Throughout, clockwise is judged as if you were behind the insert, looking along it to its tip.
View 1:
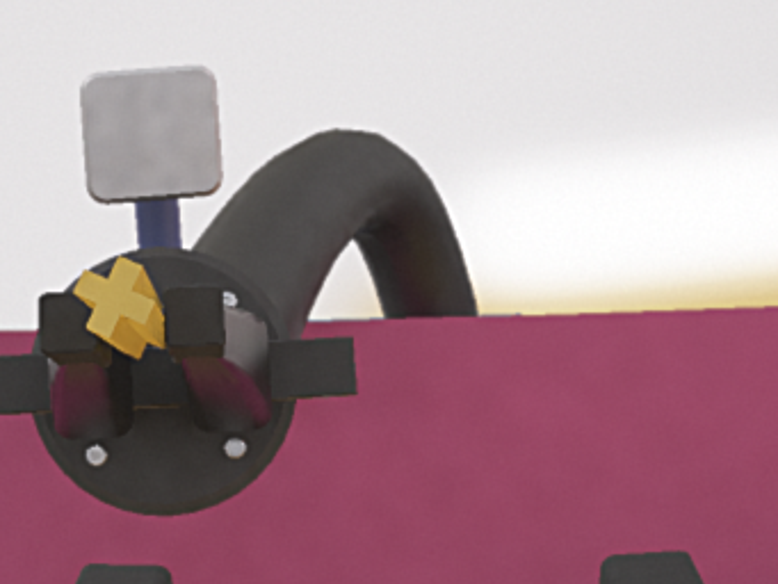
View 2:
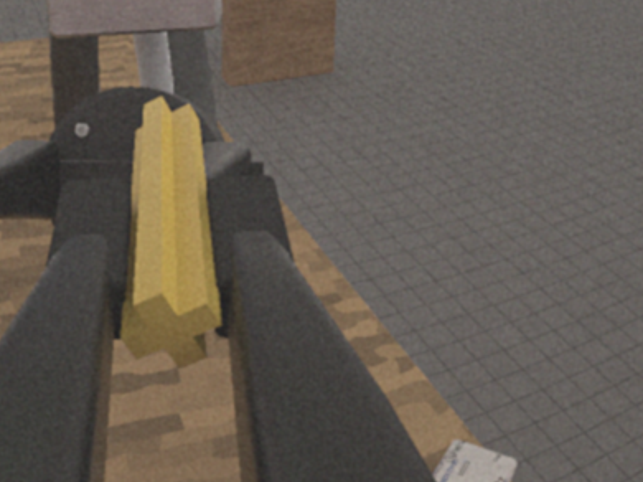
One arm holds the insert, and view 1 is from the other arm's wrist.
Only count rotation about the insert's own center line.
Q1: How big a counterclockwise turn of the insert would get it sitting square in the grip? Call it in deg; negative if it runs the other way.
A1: -27.4
